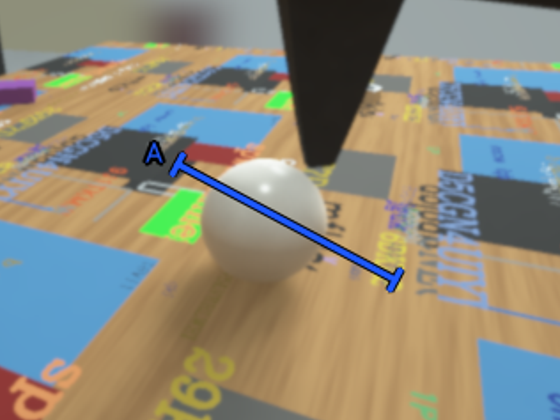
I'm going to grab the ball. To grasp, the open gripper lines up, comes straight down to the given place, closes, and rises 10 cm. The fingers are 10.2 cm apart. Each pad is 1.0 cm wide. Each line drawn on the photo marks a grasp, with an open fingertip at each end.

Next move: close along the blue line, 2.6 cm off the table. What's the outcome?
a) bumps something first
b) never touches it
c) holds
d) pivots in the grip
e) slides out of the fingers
c
